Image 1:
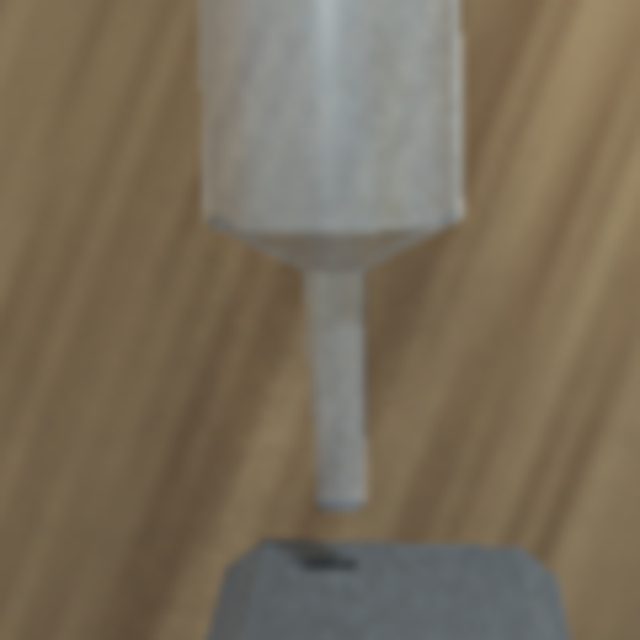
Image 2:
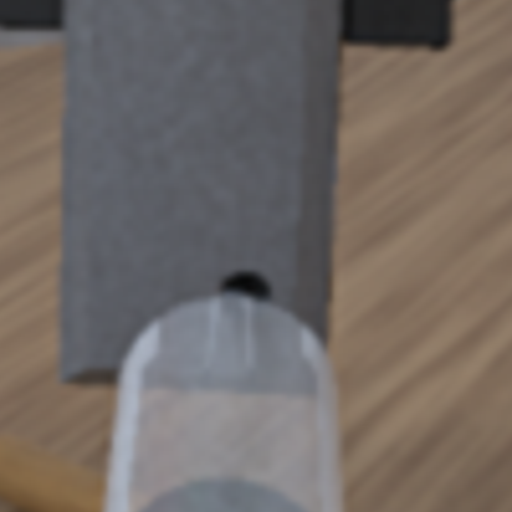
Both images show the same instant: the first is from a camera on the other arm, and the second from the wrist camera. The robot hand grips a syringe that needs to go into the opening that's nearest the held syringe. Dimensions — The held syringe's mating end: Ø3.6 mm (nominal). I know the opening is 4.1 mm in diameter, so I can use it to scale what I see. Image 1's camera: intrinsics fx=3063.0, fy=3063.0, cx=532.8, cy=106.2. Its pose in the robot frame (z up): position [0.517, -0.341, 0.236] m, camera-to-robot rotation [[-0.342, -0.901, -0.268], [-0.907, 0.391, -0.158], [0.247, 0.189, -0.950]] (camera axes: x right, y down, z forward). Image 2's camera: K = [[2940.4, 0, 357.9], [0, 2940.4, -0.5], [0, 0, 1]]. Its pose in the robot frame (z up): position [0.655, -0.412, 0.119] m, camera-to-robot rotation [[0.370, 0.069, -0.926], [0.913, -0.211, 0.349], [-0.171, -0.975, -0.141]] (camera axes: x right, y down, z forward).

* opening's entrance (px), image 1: (323, 563)
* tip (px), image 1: (339, 504)
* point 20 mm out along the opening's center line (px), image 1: (335, 226)
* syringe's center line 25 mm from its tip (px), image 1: (331, 79)
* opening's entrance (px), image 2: (245, 296)
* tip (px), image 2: (231, 308)
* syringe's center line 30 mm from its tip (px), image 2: (225, 479)
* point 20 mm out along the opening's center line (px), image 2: (227, 399)
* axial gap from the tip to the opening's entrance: 4 mm
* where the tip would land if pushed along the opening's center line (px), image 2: (234, 291)
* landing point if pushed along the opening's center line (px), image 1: (337, 565)
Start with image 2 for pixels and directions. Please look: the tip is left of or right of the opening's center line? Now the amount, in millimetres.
left, 1 mm
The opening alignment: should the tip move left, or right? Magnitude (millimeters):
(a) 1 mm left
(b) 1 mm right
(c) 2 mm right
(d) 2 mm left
b
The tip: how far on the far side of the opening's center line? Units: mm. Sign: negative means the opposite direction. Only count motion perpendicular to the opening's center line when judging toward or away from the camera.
0
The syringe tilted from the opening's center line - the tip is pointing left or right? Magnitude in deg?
left, 3°
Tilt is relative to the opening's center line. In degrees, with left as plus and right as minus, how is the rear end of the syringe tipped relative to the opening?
-3°
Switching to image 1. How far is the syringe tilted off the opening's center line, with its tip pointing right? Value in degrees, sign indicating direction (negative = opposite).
3
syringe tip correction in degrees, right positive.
-3
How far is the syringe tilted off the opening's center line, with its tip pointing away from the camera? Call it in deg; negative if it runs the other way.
0
